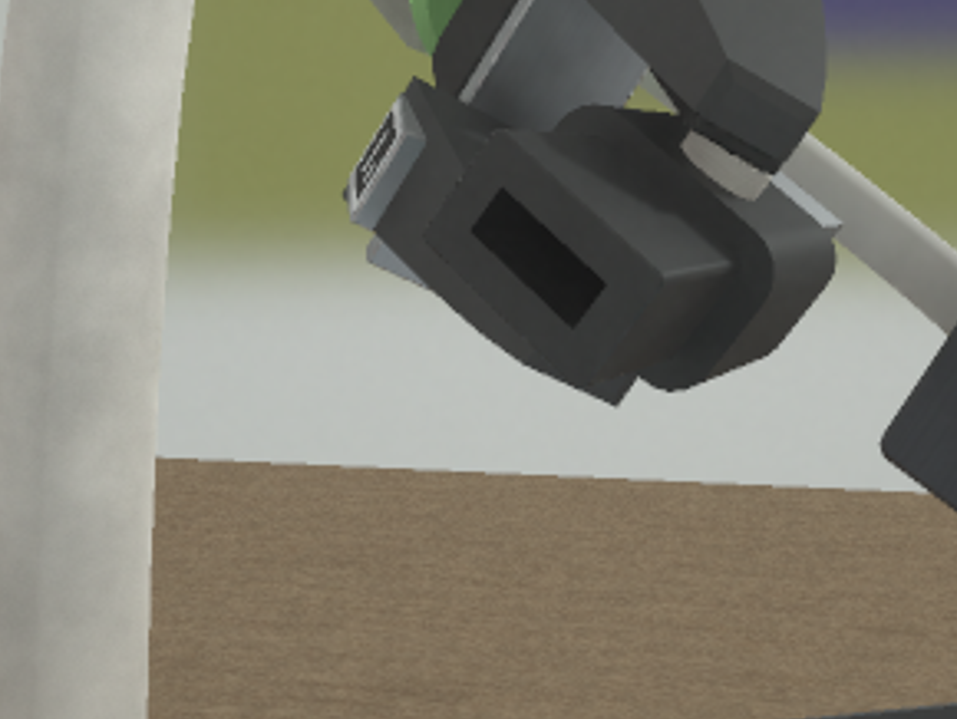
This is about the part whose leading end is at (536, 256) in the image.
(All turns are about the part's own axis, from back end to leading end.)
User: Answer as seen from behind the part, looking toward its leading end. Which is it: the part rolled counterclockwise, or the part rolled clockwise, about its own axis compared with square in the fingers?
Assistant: Counterclockwise
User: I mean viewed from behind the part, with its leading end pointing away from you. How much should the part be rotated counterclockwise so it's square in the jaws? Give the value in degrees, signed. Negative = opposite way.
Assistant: -3
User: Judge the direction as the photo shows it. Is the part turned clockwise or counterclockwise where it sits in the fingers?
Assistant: Clockwise
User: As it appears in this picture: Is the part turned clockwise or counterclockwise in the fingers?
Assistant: Clockwise
